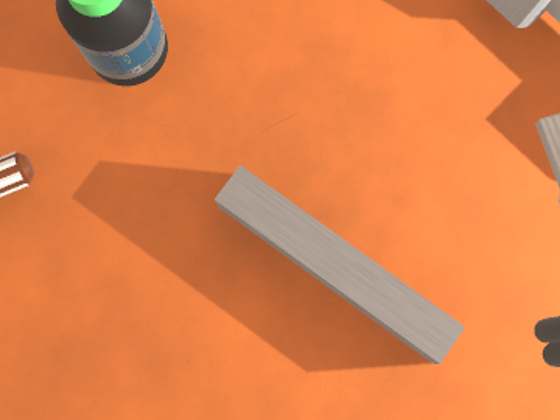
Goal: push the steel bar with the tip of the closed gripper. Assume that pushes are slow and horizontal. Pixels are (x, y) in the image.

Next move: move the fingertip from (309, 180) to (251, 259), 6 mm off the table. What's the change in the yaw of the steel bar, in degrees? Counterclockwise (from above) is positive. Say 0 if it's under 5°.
30

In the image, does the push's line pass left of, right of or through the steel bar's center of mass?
Left of it

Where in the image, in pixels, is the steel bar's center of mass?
(337, 265)
